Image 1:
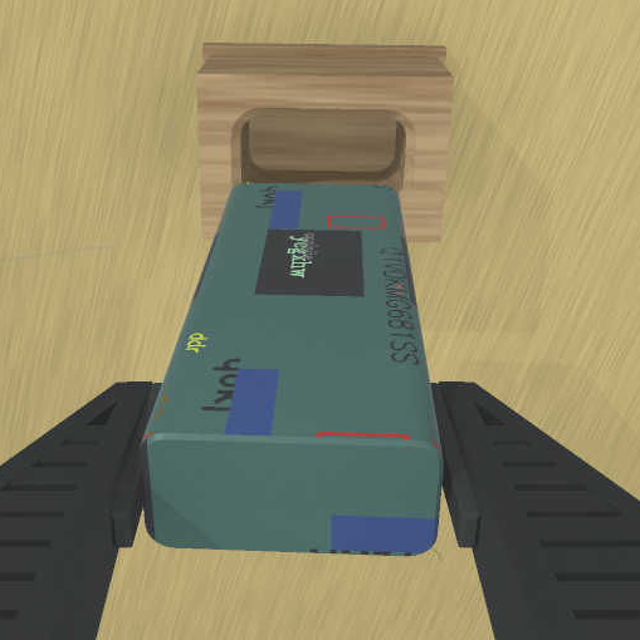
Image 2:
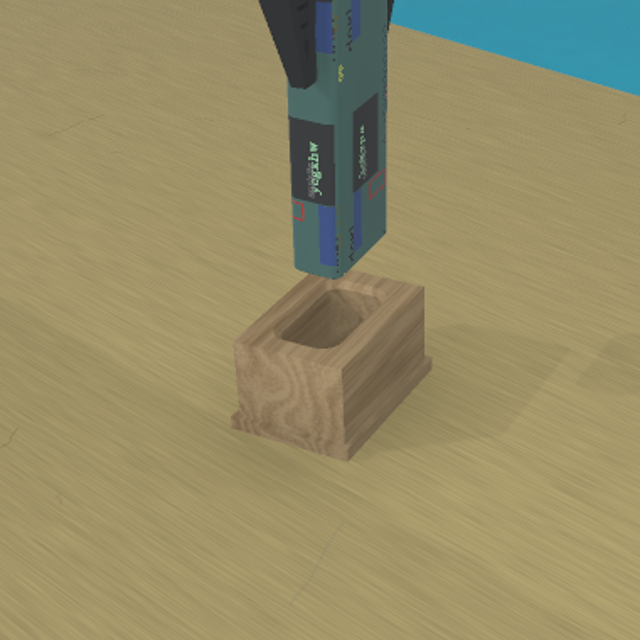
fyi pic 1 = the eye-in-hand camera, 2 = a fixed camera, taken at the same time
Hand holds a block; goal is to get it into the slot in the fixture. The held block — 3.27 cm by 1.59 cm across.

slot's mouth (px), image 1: [322, 161]
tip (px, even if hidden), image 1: [313, 221]
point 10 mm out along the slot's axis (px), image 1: [323, 174]
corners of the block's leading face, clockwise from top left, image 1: [231, 184], [397, 186], [393, 258], [234, 254]
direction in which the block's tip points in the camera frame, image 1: [0.05, -0.42, 0.91]
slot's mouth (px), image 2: [330, 313]
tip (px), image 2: [341, 249]
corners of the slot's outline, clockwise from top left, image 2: [273, 333], [331, 280], [385, 293], [329, 348]
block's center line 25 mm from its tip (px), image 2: [339, 172]
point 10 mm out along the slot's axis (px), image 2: [329, 284]
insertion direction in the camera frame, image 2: [0.04, 0.80, 0.60]
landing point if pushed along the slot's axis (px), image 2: [343, 319]
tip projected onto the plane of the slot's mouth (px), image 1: [314, 185]
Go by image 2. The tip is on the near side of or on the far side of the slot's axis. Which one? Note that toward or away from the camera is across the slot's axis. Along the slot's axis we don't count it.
near side
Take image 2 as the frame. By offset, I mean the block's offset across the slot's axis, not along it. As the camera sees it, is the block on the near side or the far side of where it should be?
the near side
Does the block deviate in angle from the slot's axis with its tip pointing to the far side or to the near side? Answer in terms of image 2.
far side
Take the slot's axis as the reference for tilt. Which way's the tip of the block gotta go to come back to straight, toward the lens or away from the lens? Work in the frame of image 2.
Toward
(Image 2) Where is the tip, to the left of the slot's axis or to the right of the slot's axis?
right
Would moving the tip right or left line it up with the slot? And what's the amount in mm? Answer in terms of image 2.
3.8 mm left
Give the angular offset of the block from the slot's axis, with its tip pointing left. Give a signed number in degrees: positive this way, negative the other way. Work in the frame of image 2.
1
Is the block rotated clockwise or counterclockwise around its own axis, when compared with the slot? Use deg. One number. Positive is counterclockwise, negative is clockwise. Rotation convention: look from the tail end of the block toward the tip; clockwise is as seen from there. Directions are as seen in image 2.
1
